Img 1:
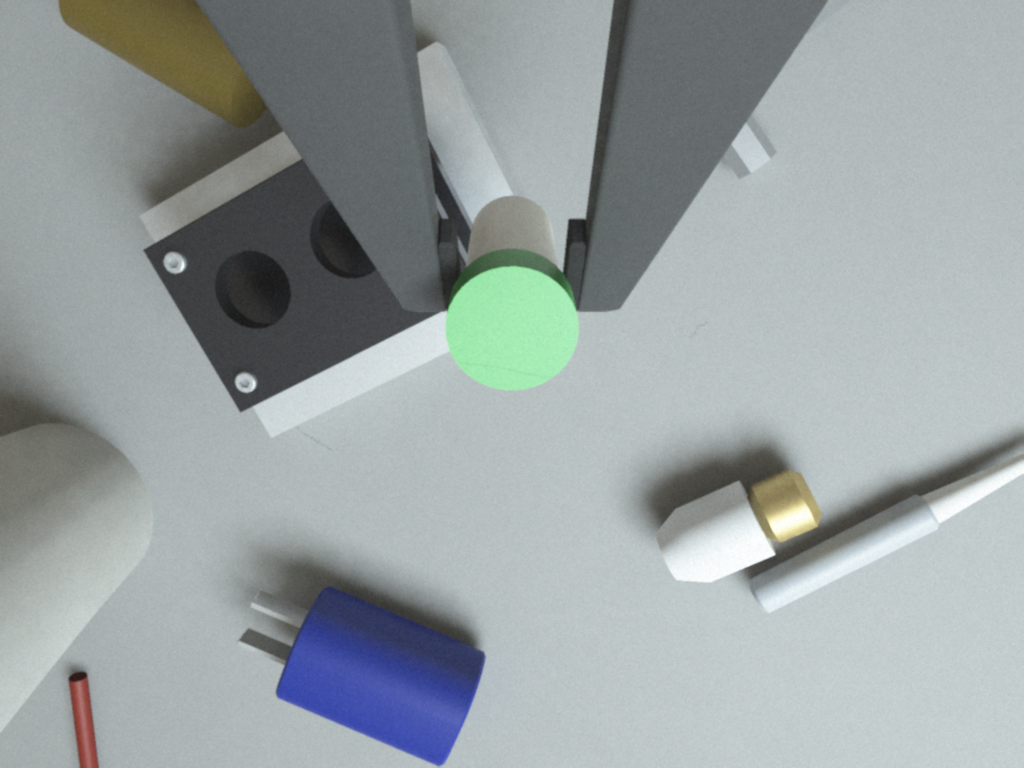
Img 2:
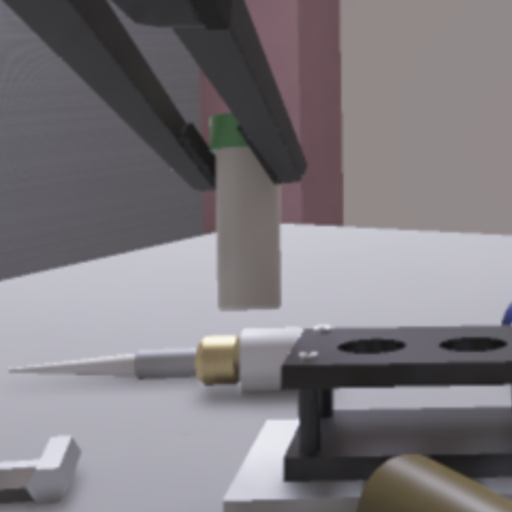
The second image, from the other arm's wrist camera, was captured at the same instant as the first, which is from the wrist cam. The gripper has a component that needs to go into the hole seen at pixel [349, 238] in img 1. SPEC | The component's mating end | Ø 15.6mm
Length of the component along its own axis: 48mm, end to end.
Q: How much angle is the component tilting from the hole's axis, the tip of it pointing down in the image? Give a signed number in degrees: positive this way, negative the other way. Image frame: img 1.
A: -10.1

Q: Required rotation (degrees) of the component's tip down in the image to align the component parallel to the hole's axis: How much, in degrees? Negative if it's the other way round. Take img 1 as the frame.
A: +10.1

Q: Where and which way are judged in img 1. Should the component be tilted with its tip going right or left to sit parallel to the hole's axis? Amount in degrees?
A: 6.7° right

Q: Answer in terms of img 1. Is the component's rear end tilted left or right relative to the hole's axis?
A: right

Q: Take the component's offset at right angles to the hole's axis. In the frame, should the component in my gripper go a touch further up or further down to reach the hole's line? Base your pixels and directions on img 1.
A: down
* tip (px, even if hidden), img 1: (511,234)
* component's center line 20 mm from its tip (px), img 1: (511,267)
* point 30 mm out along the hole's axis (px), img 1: (295,256)
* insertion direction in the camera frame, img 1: [0.12, -0.27, 0.96]
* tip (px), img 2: (249,310)
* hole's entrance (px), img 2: (372,346)
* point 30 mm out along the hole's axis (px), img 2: (369,221)
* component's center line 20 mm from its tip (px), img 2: (248,229)
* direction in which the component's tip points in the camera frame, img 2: [0.04, 0.99, -0.13]
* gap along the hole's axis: 6 mm
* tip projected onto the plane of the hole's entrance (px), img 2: (250,335)
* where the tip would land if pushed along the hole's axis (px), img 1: (515,231)

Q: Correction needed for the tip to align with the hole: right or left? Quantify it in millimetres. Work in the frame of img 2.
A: 29 mm right
